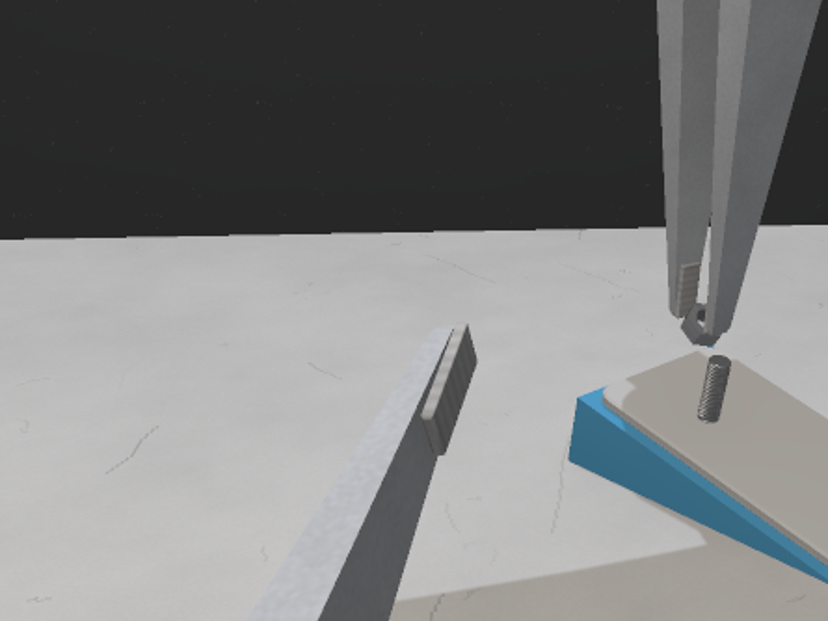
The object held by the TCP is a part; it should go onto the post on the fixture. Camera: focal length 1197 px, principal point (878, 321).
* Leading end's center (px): (699, 330)
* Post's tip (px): (720, 360)
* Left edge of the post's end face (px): (709, 358)
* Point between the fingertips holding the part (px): (699, 323)
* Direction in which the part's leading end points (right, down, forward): [-0.51, 0.55, 0.66]
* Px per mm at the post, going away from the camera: 2.0
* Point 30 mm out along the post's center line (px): (743, 256)
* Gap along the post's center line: 4 mm
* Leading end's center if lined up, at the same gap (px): (723, 347)
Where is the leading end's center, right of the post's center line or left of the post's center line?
Left
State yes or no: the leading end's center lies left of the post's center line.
Yes
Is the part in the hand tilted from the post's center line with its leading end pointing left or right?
Left
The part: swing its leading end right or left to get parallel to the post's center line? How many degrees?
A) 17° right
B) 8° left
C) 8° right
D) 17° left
A
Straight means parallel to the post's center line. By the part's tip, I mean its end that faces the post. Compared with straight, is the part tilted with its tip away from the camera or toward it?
It's tilted with its tip away from the camera.
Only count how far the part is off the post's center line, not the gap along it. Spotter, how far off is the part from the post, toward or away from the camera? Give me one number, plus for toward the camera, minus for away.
-6 mm
